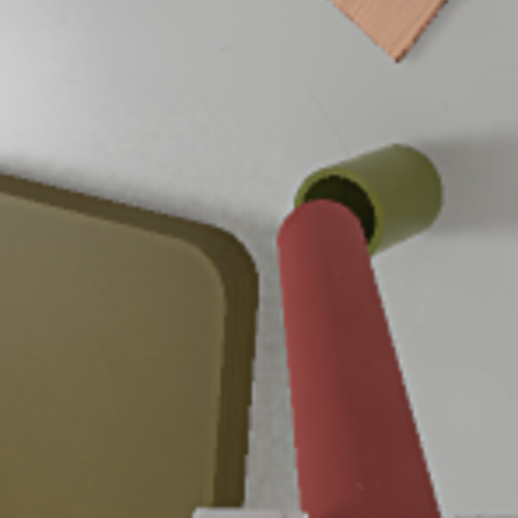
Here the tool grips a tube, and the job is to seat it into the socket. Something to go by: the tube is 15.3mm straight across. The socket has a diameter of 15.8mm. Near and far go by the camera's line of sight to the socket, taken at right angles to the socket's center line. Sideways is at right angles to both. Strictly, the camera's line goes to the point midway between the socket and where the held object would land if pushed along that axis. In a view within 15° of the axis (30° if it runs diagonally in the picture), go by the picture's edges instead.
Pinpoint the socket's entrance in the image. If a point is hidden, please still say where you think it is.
[337, 217]
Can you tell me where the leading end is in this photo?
[320, 241]
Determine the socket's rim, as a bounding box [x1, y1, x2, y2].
[300, 175, 375, 258]
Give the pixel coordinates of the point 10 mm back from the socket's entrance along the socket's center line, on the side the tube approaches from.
[311, 228]
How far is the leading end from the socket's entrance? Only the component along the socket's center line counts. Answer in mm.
12.9 mm
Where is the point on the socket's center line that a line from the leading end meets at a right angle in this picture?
[303, 231]
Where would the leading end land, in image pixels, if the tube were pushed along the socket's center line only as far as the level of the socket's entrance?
[354, 225]
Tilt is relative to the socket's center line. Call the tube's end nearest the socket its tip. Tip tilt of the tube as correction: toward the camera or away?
As correction, the tip should be tilted 27° toward the camera.
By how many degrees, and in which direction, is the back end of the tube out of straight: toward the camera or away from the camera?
27°, toward the camera
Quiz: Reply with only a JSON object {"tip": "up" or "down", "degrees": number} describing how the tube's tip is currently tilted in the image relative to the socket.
{"tip": "up", "degrees": 19}
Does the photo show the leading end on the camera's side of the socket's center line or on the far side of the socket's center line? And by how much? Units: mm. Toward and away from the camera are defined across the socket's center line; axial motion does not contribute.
camera's side, 2.5 mm
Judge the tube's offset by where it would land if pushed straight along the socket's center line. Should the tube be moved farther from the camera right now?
Yes
